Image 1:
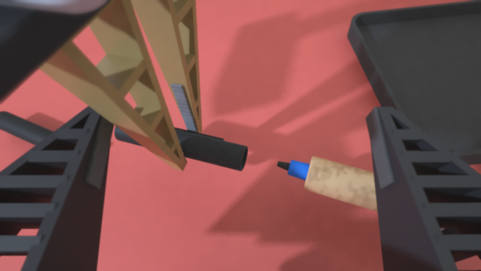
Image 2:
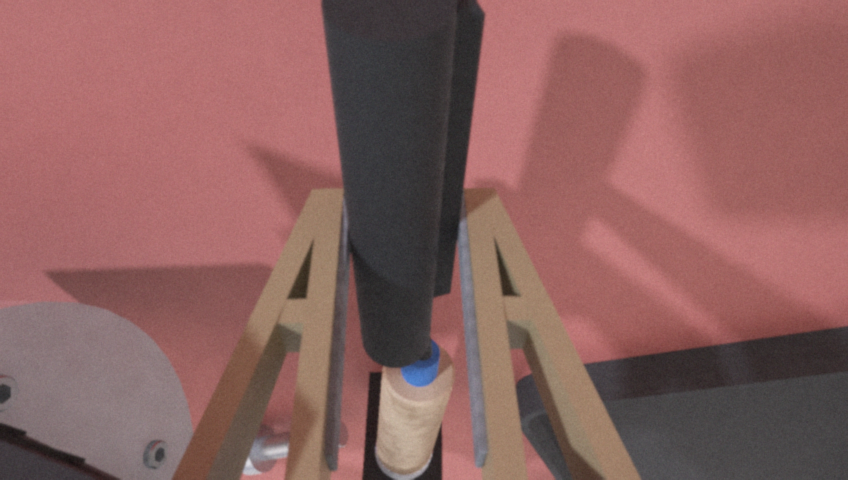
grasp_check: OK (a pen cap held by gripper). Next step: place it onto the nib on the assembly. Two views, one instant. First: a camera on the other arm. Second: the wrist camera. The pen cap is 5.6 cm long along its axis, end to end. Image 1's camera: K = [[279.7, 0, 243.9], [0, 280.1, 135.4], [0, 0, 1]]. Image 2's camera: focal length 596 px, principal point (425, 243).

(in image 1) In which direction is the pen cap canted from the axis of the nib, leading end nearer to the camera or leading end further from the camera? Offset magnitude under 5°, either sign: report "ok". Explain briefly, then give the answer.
Leading end at (244, 158)
20 mm back along its center line: (197, 147)
If it were straight, that would be at (199, 145)
The difference has a component of 0.7 px nearer to the camera
At about 0.92 px/mm, that's 0.7 / 0.92 = 0.8 mm
Its rear end leans asin(0.8 / 20) = 2° that way, so its leading end points further from the camera
Answer: ok

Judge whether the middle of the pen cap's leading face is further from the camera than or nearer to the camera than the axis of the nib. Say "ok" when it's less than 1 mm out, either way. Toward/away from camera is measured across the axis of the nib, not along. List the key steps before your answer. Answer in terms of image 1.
Image 1: leading end at (244, 158), nib at (277, 163)
Image 2: leading end at (396, 337), nib at (425, 338)
Let g be the gap along the axis, d the offset away from image 1's camera, and s the offset downward in image 1
s ≈ 1.9 mm
In image 1 it looks 13.0 mm out along the axis: 1.0 g - 0.1 d = 13.0
In image 2 it looks -0.6 mm out along the axis: 0.47 g + 0.84 d + 0.28 s = -0.6
Solving: g = 12.2 mm, d = -8.2 mm
Answer: nearer

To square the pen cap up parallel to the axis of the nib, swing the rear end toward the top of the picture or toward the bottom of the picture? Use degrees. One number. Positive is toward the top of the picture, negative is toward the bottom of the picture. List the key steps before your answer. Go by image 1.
Leading end at (244, 158)
20 mm back along its center line: (197, 147)
If it were straight, that would be at (199, 145)
The difference has a component of 2.3 px toward the bottom of the picture
At about 2.44 px/mm, that's 2.3 / 2.44 = 0.9 mm
Its rear end leans asin(0.9 / 20) = 3° that way, so its leading end points toward the top of the picture
Answer: +3
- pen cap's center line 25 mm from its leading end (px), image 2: (394, 239)
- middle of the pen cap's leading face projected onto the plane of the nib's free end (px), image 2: (392, 371)
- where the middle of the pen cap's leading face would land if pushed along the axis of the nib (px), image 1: (274, 167)
